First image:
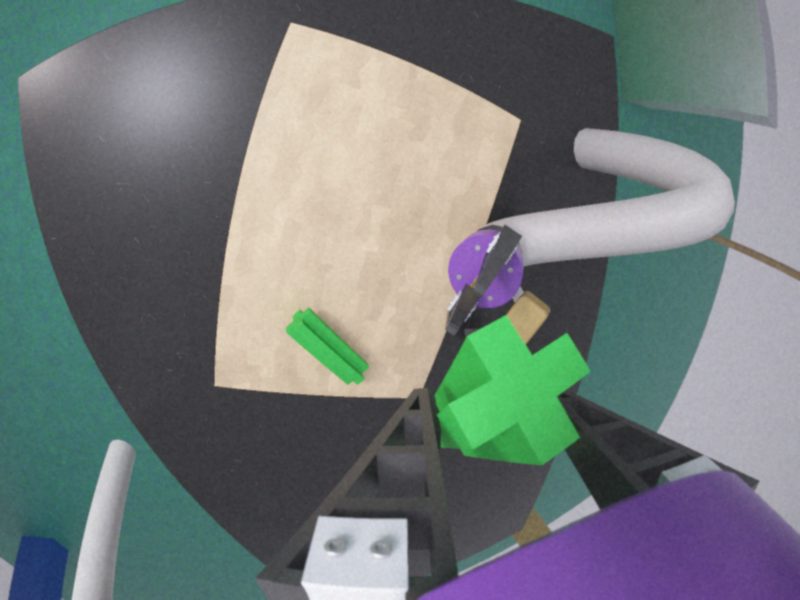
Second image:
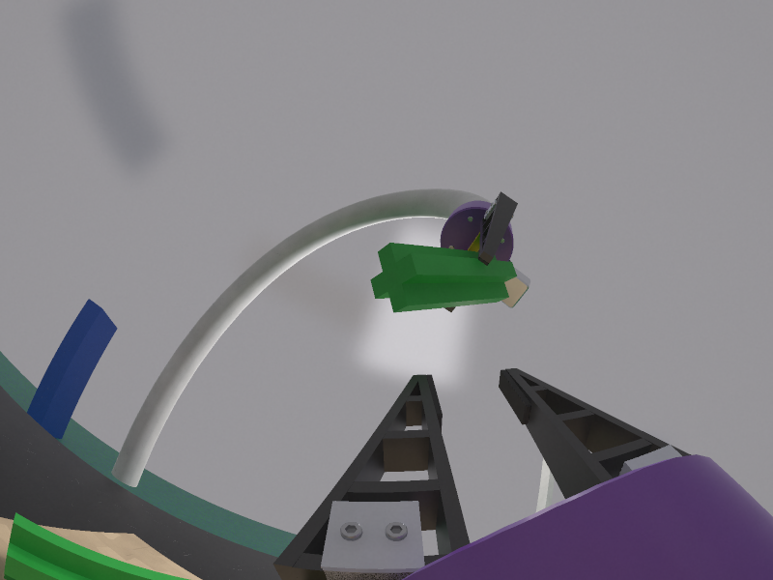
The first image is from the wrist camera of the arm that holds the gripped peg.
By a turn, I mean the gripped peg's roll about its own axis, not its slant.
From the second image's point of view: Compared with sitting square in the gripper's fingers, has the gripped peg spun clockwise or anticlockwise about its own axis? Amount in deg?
clockwise, 26 deg
